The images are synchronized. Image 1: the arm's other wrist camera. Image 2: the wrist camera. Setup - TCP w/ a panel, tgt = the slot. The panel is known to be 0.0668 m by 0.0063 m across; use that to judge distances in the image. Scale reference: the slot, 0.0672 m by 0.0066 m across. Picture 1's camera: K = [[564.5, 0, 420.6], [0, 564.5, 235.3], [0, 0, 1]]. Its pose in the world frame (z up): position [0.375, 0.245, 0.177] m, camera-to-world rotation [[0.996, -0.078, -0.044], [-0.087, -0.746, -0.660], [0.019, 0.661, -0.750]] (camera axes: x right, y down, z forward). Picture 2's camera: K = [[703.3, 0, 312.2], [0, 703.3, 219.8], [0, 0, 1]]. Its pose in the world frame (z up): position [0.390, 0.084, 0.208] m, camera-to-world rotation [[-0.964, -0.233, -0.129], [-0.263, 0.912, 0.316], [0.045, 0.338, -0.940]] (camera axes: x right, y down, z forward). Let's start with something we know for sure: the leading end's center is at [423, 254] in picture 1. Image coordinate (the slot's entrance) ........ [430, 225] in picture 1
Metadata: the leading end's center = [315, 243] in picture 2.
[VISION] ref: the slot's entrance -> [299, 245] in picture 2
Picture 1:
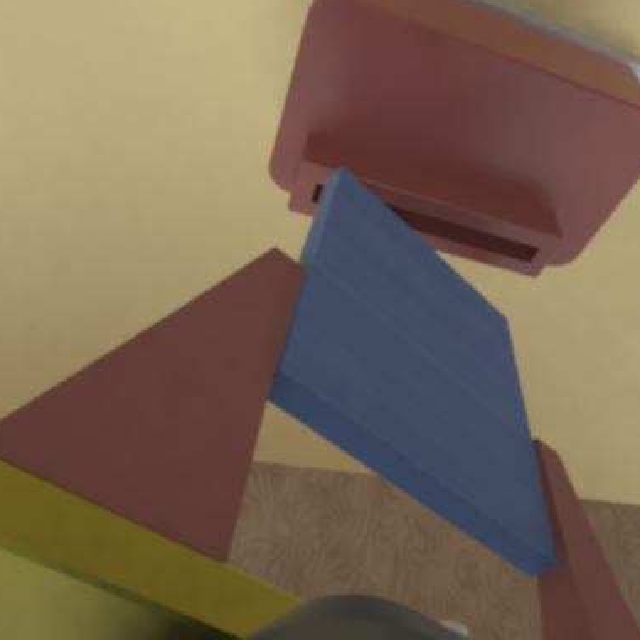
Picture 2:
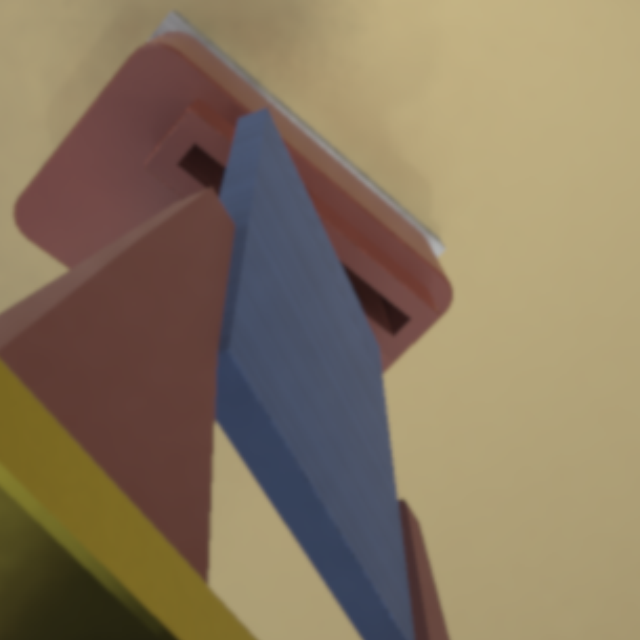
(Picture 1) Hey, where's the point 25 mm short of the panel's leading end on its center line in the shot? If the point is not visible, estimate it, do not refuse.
[423, 310]
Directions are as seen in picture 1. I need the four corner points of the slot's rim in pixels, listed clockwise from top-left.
[316, 183], [540, 248], [529, 263], [310, 201]
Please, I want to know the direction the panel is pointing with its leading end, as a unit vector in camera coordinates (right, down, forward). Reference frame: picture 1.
[0.00, -0.51, 0.86]
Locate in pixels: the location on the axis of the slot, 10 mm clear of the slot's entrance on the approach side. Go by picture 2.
[300, 262]
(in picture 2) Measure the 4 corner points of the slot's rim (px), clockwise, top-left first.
[194, 142], [411, 318], [393, 336], [176, 164]
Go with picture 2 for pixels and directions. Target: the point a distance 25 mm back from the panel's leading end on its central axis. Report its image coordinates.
[316, 312]
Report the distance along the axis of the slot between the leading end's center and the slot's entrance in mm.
7 mm
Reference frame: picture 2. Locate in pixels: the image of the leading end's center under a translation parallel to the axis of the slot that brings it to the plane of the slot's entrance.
[314, 231]
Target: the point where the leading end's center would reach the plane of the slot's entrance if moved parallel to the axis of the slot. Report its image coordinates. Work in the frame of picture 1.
[422, 237]
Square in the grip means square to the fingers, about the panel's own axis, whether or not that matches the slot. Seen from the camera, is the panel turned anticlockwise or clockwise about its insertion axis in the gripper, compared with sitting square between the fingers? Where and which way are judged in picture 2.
Clockwise
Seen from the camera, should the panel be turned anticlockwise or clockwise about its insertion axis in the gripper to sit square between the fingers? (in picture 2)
Anticlockwise
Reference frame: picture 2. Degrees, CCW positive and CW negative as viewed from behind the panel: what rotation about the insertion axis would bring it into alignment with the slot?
26°
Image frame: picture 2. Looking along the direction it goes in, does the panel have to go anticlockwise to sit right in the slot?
Yes
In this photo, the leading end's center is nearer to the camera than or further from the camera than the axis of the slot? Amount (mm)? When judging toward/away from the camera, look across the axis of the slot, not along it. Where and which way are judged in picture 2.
3 mm nearer
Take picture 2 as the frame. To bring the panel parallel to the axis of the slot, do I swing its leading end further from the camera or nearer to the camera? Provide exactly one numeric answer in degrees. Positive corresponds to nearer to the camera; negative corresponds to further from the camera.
-10
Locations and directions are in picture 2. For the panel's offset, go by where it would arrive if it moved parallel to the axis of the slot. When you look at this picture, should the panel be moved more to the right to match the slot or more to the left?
left
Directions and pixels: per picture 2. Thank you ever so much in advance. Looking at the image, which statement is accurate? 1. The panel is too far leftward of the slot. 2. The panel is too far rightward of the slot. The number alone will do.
2
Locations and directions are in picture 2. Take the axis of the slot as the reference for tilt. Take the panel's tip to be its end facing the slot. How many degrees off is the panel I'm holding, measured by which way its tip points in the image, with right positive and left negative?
4°
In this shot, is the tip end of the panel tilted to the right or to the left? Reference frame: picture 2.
It's tilted to the right.
